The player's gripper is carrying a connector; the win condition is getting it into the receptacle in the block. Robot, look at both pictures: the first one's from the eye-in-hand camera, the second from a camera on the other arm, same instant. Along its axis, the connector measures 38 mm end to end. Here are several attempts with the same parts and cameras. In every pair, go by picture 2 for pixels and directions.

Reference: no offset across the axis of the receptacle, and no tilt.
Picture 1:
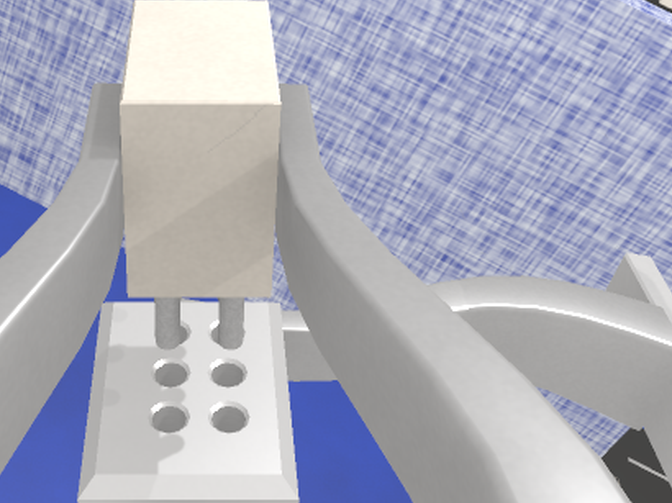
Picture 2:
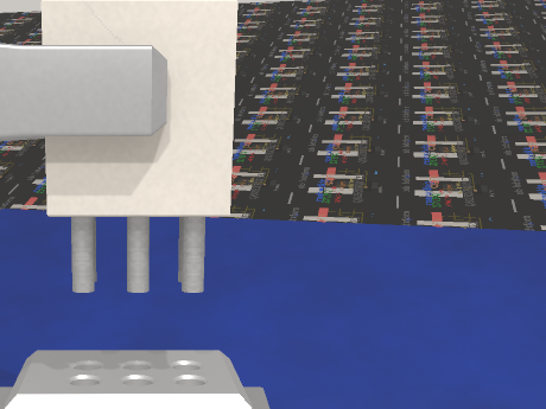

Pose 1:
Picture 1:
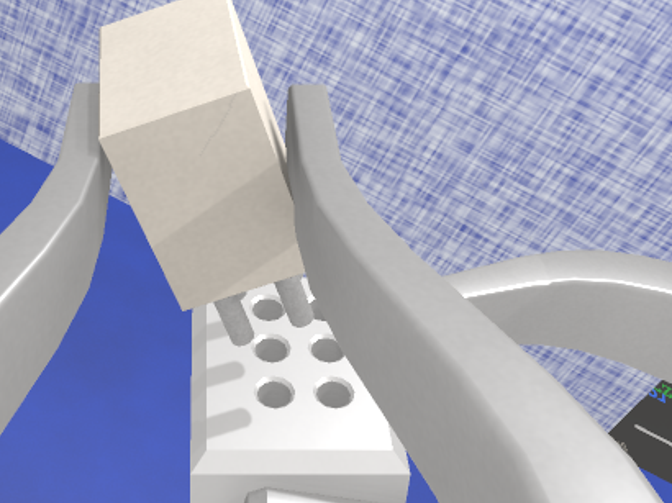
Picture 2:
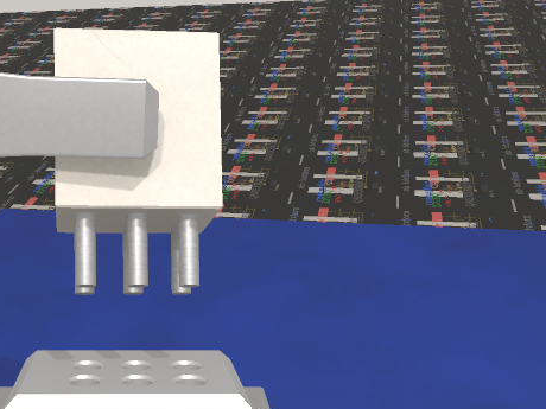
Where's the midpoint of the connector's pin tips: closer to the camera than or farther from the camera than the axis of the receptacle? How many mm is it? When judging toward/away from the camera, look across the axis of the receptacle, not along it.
Farther, 5.5 mm

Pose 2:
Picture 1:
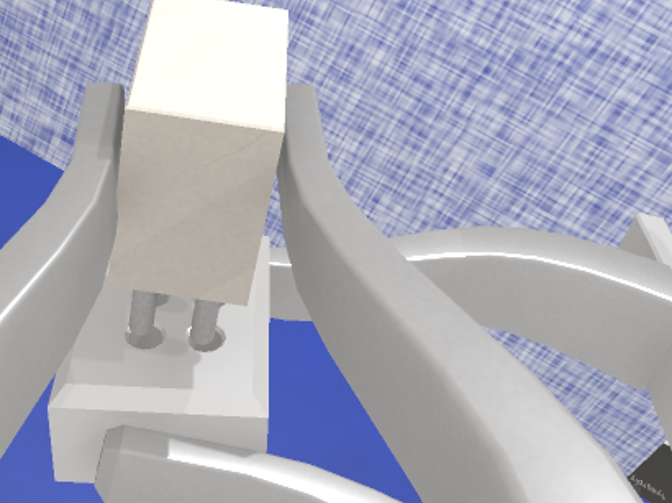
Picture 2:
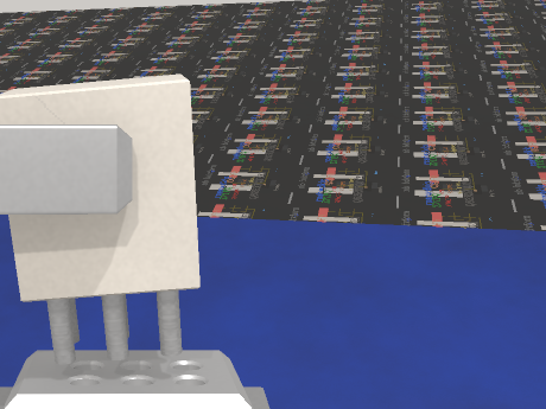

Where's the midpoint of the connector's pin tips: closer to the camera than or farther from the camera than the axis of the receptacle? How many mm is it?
Farther, 0.1 mm

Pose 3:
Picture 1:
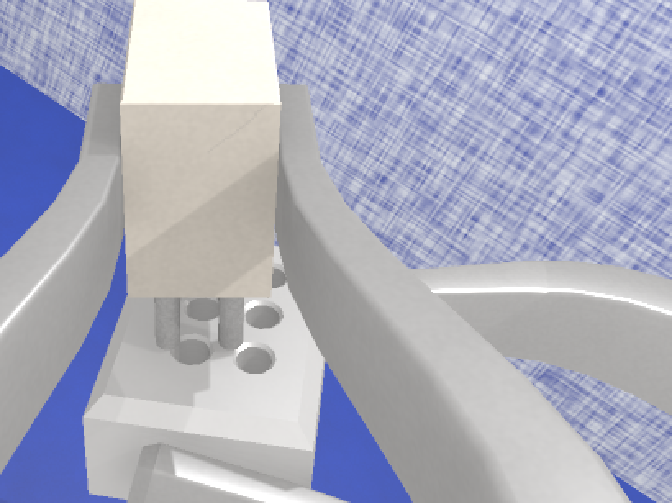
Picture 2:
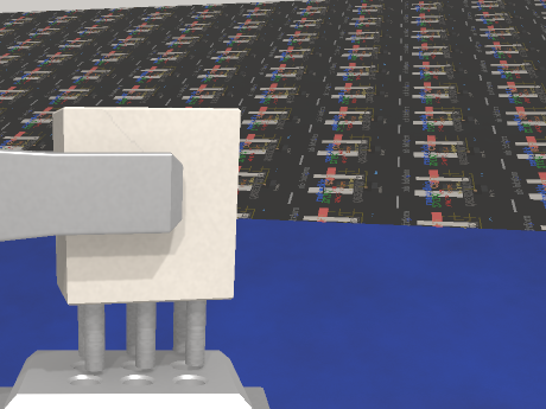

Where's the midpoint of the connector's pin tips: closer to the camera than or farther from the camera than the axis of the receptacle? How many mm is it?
Farther, 4.6 mm
